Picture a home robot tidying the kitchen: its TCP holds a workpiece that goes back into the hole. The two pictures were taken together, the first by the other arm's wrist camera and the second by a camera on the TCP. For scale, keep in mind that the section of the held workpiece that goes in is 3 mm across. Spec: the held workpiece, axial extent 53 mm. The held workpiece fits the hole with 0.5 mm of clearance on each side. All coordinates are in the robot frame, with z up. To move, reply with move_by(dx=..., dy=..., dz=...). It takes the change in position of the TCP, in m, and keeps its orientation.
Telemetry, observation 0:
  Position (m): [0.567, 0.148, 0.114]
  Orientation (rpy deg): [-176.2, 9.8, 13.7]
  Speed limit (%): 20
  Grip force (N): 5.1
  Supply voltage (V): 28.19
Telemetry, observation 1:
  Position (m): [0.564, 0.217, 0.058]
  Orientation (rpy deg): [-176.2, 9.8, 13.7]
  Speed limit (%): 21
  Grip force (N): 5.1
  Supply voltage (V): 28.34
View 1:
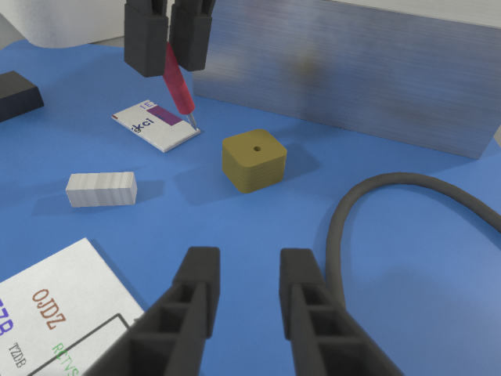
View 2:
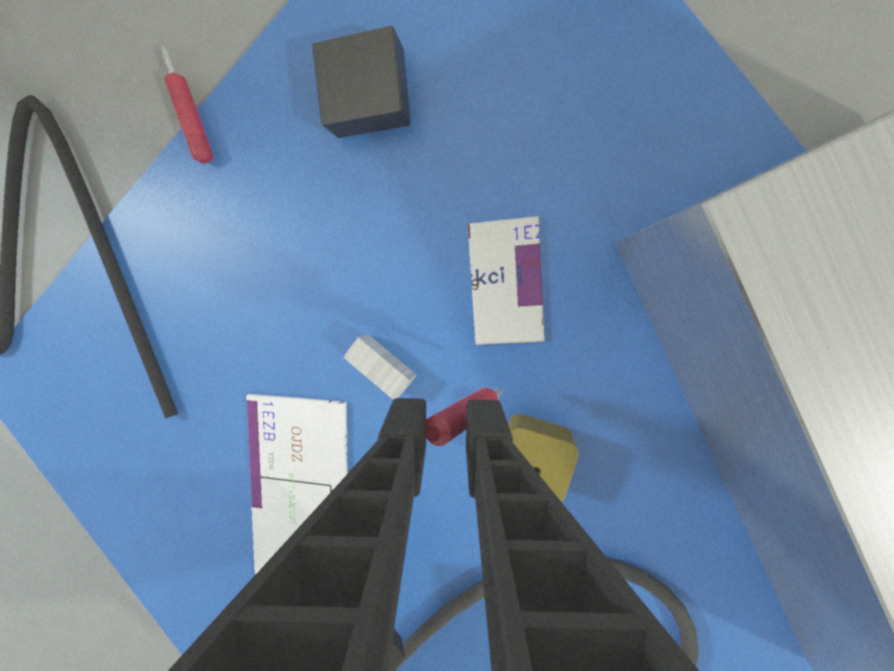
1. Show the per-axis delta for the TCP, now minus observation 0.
[-0.003, 0.069, -0.056]
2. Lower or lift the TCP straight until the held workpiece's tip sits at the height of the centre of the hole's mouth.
move_by(dx=0.000, dy=0.000, dz=0.000)
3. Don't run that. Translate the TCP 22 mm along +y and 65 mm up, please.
move_by(dx=0.000, dy=0.022, dz=0.065)
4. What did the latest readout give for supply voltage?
28.34 V
